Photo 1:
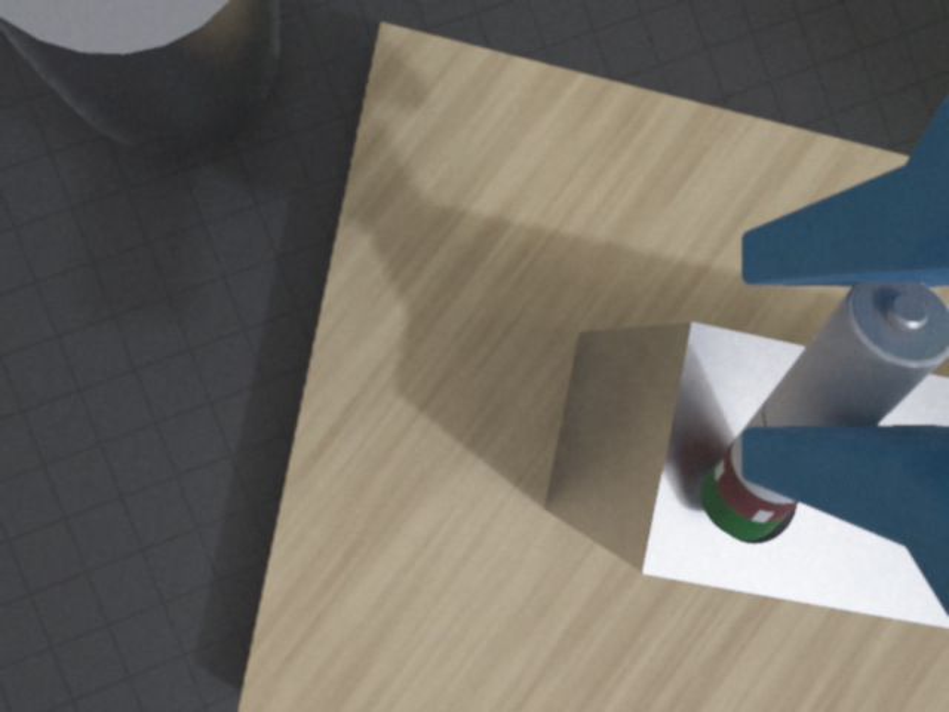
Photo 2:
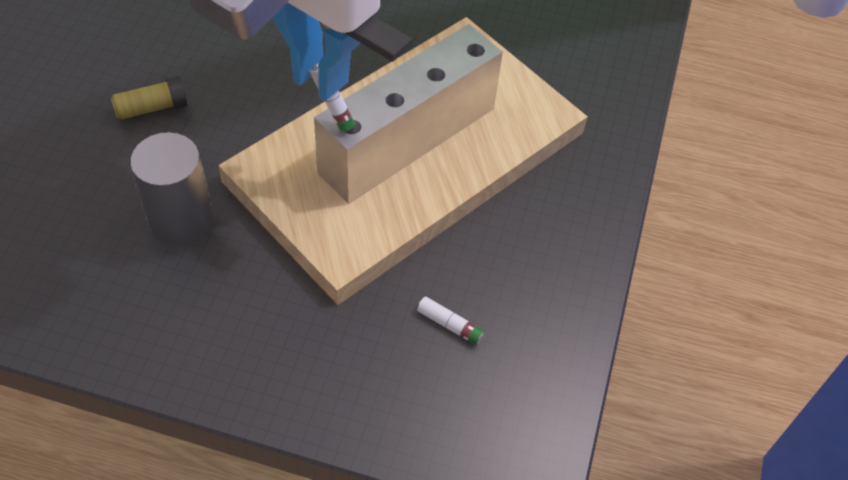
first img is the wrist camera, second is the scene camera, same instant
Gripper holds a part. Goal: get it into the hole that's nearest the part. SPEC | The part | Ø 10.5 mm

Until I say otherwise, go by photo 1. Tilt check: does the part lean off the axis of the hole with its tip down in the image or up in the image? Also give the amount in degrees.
down, 29°

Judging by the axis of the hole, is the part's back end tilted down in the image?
no

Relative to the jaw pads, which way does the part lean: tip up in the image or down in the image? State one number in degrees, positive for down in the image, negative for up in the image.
31

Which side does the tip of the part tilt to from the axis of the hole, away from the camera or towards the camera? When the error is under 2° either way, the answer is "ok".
away

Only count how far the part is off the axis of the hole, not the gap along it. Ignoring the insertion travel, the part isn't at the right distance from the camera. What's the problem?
It's too close to the camera.
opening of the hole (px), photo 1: x=755, y=498
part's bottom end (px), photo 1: x=739, y=502
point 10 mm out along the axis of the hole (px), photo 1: x=790, y=509
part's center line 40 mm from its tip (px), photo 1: x=883, y=338
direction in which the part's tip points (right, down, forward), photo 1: [-0.13, 0.51, 0.85]
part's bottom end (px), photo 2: x=347, y=126
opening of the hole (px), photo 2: x=351, y=126
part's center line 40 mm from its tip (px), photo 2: x=319, y=72
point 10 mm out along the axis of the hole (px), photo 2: x=351, y=116
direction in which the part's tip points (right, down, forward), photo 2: [0.37, 0.74, 0.56]
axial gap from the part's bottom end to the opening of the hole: 3.7 mm
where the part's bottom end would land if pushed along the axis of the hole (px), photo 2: x=347, y=130
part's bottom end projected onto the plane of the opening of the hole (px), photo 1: x=727, y=498

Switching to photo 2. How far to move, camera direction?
2.9 mm away from the camera.

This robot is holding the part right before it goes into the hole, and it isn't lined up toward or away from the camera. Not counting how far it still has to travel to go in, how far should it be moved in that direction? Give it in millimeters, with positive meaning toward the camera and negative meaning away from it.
-2.9 mm
